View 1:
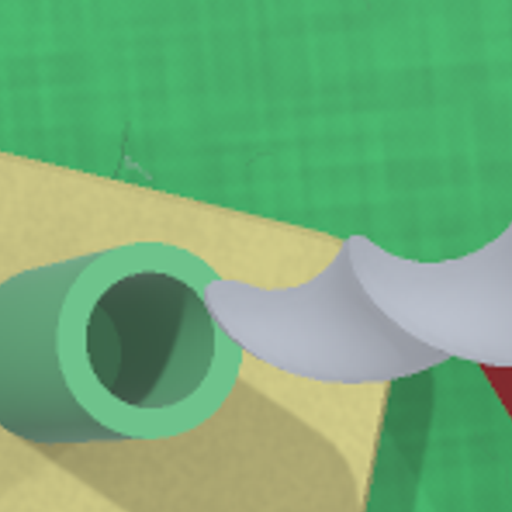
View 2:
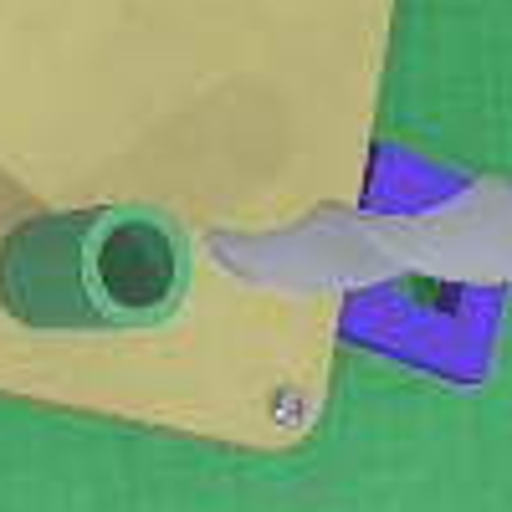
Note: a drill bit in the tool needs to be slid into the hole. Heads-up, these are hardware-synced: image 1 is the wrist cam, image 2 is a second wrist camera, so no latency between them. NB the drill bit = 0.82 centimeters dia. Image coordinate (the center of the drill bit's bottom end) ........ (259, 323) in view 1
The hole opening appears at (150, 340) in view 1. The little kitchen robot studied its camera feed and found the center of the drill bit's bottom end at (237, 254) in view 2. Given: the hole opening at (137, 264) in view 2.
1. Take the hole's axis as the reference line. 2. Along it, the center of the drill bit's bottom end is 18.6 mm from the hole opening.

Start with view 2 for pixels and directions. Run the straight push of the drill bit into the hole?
Yes. It's lined up and straight, so slide it straight in.
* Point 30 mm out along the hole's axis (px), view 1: (340, 312)
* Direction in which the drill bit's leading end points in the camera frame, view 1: [-0.22, 0.00, 0.98]
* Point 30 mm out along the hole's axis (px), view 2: (308, 247)
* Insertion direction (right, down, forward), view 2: [-0.46, 0.00, 0.89]
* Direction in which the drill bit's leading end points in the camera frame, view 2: [-0.46, 0.00, 0.89]
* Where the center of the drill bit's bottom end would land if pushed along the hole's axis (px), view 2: (137, 264)
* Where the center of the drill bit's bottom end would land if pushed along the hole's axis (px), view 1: (150, 340)
